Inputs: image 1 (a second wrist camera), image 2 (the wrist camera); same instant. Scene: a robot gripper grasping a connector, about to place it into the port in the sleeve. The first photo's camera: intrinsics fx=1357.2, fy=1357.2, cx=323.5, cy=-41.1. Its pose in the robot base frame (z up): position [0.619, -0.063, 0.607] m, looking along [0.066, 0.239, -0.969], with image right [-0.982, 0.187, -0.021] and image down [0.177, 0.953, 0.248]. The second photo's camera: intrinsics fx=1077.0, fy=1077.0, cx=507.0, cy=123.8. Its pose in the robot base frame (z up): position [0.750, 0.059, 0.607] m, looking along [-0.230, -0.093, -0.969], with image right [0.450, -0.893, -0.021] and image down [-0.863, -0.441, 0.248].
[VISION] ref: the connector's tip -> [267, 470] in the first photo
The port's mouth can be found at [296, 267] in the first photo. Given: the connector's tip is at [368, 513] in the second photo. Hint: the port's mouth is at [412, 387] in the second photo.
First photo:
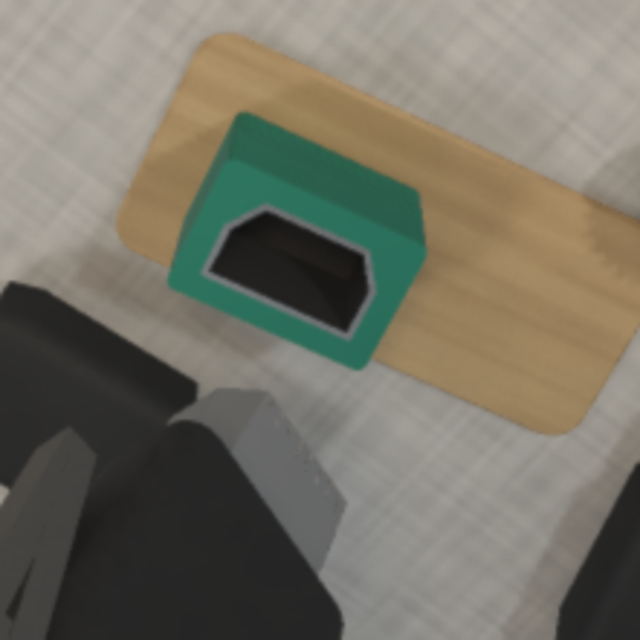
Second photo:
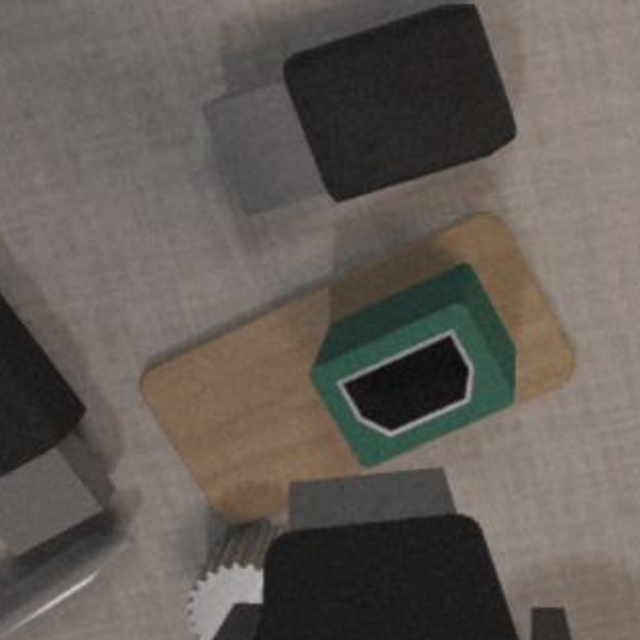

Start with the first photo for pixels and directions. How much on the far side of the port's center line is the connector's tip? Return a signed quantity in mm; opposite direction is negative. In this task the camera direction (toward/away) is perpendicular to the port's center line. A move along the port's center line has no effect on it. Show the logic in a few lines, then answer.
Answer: The first photo: leading end at [267, 470], port at [296, 267]
The second photo: leading end at [368, 513], port at [412, 387]
Let g be the gap along the axis, d the offset away from the first photo's camera, and s the offset to the right in the first photo
s ≈ -1.4 mm
In the first photo it looks 24.8 mm out along the axis: 0.46 g + 0.89 d + 0.01 s = 24.8
In the second photo it looks 20.0 mm out along the axis: 0.48 g - 0.44 d + 0.76 s = 20.0
Solving: g = 47.1 mm, d = 3.5 mm
Answer: 3.5
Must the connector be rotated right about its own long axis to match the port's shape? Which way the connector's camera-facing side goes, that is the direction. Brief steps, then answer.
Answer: Across its leading end, its midline runs from [212, 391] to [323, 548]
Matched to the port, that would run from [185, 419] to [351, 521]
So it's rolled about 27° right
Answer: no
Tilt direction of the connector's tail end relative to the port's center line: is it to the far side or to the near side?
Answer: near side
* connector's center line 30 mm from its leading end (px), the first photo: [186, 616]
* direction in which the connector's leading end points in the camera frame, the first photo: [0.24, -0.14, 0.96]
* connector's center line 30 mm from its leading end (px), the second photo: [383, 625]
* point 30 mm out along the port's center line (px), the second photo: [393, 471]
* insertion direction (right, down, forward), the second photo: [0.02, -0.25, 0.97]
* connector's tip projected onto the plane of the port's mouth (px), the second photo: [402, 371]
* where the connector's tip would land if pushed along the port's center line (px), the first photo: [285, 287]
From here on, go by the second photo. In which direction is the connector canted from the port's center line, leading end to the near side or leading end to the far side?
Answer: far side
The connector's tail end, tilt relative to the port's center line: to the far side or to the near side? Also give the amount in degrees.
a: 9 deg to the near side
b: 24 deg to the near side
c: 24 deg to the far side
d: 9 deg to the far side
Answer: a
